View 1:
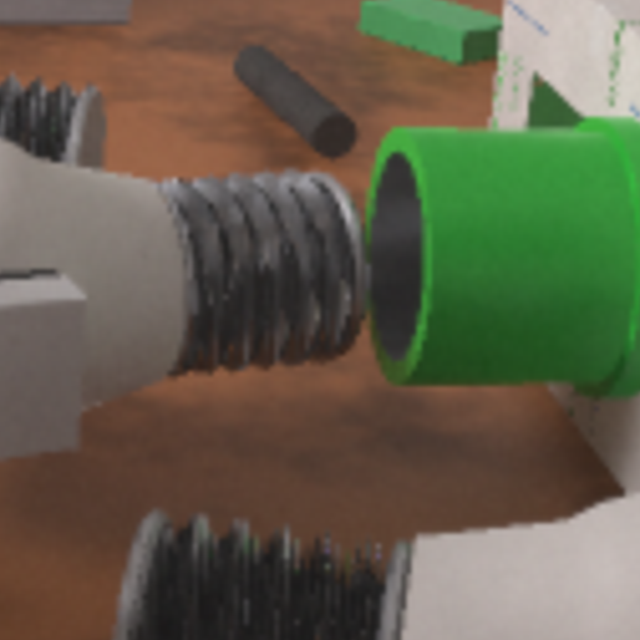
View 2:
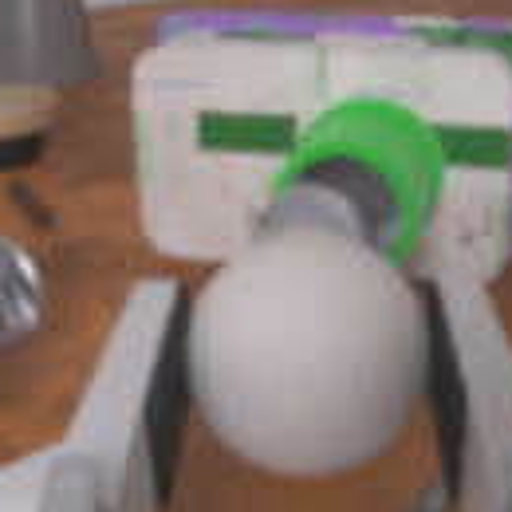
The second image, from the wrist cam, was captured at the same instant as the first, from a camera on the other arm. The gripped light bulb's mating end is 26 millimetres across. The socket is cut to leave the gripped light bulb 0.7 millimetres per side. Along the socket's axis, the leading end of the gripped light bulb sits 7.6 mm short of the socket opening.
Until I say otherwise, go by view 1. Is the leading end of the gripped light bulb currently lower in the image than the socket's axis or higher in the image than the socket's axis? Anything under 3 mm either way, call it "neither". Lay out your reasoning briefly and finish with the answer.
Leading end at [327, 265], socket at [395, 256]
Gap along the axis ≈ 7.6 mm
Pushed straight in, it lands at [383, 265]
Its miss has a component of 9.2 px toward the bottom of the picture
Scale that way ≈ 7.61 px/mm
Offset = 9.2 / 7.61 = 1.2 mm
Answer: neither
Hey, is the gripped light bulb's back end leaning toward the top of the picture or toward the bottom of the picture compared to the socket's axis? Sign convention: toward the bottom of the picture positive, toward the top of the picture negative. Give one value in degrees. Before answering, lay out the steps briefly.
Leading end at [327, 265]
30 mm back along its center line: [115, 283]
If it were straight, that would be at [100, 264]
The difference has a component of 18.5 px toward the bottom of the picture
At about 7.88 px/mm, that's 18.5 / 7.88 = 2.3 mm
Its back end leans asin(2.3 / 30) = 4° that way, so its leading end points toward the top of the picture
Answer: 4
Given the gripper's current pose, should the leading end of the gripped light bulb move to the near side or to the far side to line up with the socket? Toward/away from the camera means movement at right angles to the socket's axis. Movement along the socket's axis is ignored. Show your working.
View 1: leading end at [327, 265], socket at [395, 256]
View 2: leading end at [310, 238], socket at [342, 213]
Let g be the gap along the axis, d the offset away from view 1's camera, and s the offset downward in view 1
s ≈ 1.2 mm
In view 1 it looks 9.0 mm out along the axis: 0.97 g + 0.26 d = 9.0
In view 2 it looks -3.0 mm across the axis (right is positive): -0.63 d + 0.78 s = -3.0
Solving: g = 7.6 mm, d = 6.2 mm
Answer: Near side
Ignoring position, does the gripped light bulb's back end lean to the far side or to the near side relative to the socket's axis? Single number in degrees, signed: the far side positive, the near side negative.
-14
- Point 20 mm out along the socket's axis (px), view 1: [244, 255]
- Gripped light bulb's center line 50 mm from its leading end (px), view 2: [308, 346]
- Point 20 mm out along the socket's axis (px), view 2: [320, 247]
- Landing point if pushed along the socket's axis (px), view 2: [319, 225]
